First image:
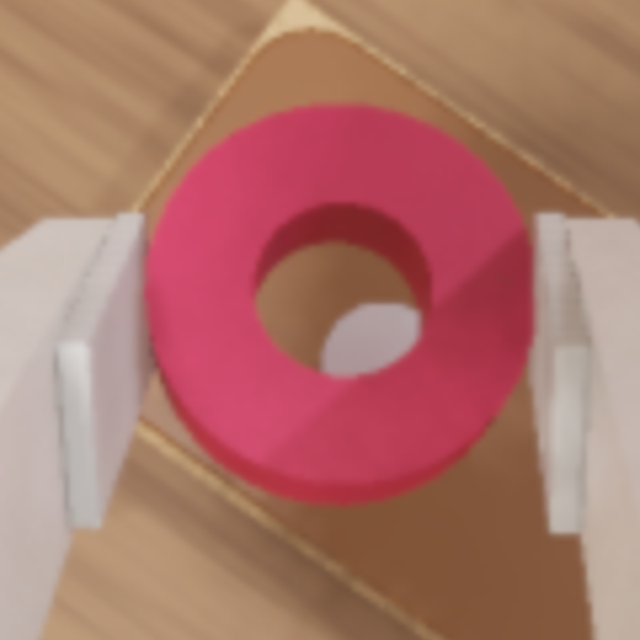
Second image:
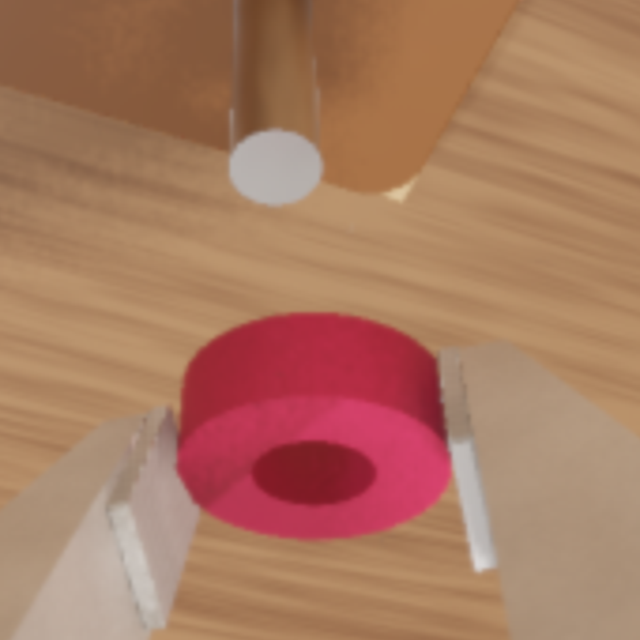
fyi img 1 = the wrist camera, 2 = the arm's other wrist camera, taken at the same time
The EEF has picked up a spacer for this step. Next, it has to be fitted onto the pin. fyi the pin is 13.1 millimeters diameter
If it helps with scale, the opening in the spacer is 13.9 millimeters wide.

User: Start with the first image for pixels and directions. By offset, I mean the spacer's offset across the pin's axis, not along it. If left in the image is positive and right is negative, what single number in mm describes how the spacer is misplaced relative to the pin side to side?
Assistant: +4.2 mm
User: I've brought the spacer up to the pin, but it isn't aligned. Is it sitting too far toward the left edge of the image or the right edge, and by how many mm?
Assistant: The left edge, 4.2 mm
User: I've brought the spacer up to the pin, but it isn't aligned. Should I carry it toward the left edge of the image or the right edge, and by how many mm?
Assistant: The right edge, 4.2 mm
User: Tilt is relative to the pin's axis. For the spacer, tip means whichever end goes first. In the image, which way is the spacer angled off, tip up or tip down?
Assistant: Tip down
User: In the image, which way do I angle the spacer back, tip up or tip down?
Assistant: Tip up
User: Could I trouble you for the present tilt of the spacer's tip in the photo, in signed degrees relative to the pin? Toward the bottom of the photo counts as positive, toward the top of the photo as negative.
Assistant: +8°
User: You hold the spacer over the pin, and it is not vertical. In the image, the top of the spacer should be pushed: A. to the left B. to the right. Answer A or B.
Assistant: A
